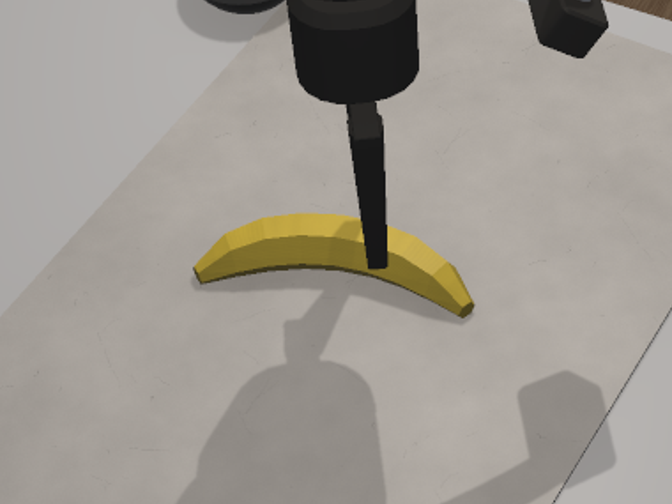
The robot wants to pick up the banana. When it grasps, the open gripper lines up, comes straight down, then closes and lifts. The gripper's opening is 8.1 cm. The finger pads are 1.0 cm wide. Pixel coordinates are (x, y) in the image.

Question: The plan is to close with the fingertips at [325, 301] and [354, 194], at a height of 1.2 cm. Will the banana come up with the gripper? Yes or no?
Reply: Yes
